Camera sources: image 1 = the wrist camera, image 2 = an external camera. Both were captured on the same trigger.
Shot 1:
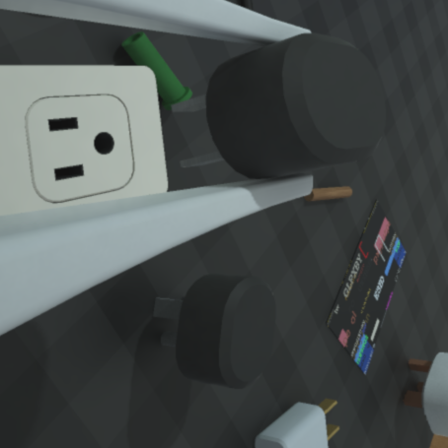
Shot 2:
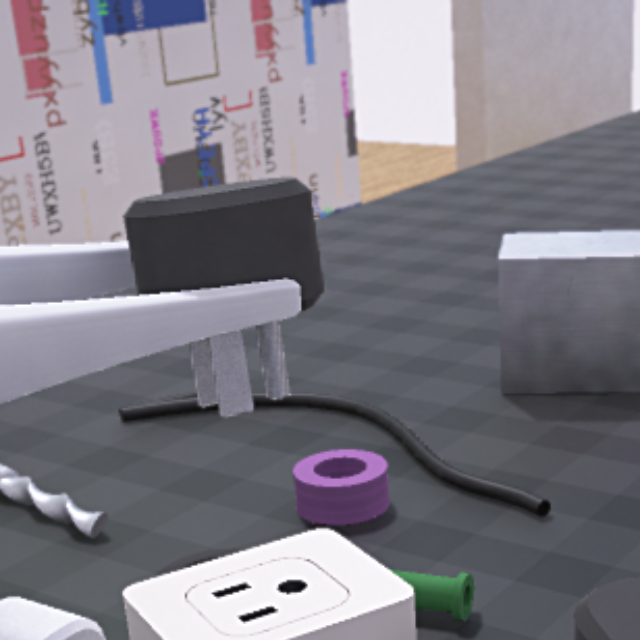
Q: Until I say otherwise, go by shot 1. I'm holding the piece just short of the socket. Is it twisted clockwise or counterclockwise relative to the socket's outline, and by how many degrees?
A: Clockwise, 4.0 degrees.
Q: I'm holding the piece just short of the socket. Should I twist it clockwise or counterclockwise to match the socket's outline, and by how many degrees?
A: Counterclockwise, 4.0 degrees.
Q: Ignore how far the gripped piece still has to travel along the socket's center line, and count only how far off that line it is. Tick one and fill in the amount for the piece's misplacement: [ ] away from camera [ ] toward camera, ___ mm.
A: Away from camera, 1.0 mm
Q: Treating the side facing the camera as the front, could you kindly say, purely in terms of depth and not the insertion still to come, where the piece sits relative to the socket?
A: Behind it
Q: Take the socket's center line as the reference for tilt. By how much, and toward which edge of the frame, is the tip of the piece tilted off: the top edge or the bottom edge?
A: 7.6° toward the bottom edge
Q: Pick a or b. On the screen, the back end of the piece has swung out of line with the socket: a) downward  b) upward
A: b
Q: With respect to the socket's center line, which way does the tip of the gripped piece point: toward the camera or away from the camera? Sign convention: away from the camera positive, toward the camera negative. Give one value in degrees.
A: 0.5
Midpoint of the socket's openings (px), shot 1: [84, 145]
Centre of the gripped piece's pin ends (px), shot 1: [202, 135]
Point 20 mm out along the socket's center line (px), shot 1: [135, 141]
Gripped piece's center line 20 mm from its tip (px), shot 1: [267, 117]
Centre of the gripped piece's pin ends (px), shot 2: [250, 403]
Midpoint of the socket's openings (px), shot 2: [266, 594]
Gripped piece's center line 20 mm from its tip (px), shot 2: [234, 302]
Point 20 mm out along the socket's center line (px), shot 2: [257, 507]
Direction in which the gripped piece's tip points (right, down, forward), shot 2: [0.12, 0.95, 0.30]
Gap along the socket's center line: 42.2 mm
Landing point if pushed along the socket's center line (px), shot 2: [271, 593]
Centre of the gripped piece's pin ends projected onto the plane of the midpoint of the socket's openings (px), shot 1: [88, 145]
